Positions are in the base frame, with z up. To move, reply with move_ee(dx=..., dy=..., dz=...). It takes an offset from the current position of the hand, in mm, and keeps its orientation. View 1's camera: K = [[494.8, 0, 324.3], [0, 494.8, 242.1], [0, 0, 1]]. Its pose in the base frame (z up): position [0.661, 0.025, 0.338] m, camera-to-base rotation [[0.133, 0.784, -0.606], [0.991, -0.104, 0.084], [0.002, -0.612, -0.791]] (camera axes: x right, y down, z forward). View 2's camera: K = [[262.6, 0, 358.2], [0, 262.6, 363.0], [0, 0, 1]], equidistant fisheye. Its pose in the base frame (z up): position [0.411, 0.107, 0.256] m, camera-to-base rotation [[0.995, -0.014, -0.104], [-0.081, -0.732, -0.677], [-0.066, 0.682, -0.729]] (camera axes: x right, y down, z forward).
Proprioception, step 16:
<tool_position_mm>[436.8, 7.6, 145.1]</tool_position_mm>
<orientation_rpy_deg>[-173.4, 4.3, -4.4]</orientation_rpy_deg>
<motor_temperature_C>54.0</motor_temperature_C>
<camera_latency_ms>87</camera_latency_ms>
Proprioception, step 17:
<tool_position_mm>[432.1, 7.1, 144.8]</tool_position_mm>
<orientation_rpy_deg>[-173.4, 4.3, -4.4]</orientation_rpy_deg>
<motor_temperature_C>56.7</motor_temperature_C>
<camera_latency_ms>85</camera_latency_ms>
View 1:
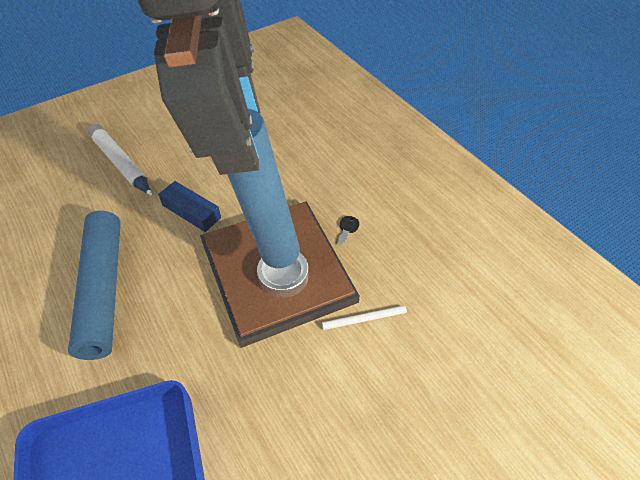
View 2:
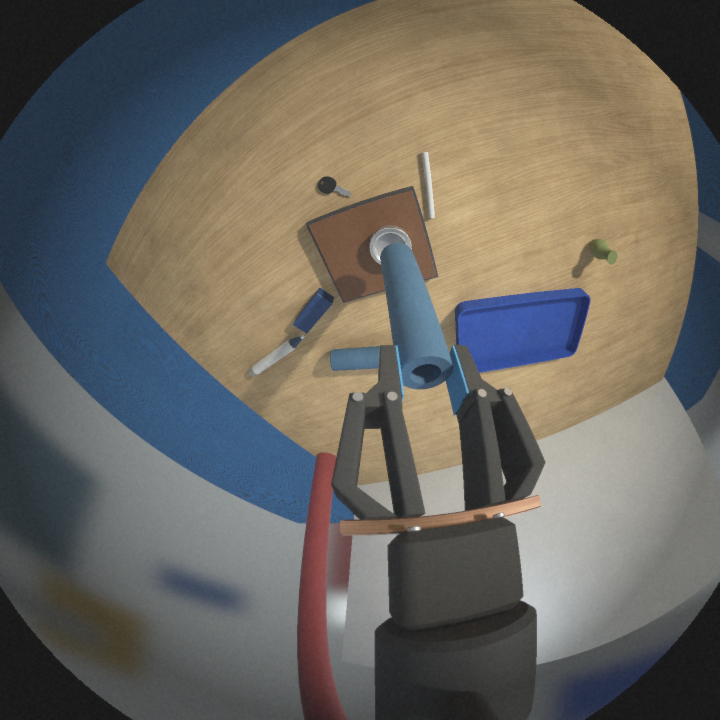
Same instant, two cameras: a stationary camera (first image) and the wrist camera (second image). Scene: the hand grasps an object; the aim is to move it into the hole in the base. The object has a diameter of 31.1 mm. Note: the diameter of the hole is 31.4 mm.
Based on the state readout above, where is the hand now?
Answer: [432.1, 7.1, 144.8]

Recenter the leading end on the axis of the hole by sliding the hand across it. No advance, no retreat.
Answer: move_ee(dx=-4.6, dy=0.2, dz=0.0)

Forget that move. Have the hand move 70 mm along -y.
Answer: move_ee(dx=0.0, dy=-70.0, dz=0.0)
